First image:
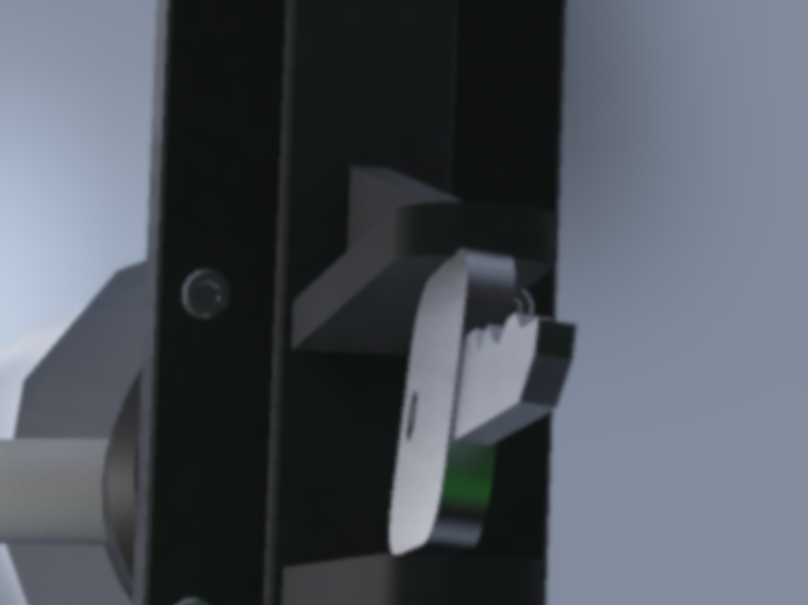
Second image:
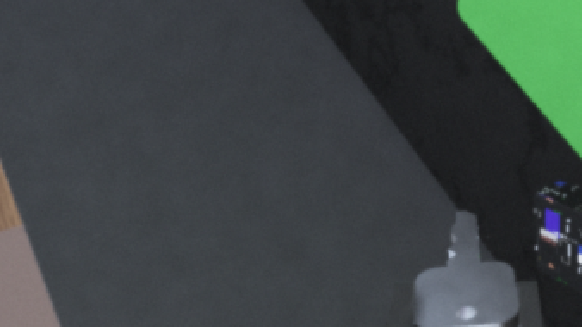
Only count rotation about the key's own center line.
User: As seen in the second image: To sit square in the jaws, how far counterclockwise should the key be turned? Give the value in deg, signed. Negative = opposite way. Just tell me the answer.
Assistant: -6
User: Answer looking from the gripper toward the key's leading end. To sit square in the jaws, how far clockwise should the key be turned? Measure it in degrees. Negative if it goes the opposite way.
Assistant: 6
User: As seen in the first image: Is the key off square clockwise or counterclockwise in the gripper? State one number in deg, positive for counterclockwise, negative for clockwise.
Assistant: -6
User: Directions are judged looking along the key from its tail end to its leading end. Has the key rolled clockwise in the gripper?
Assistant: no
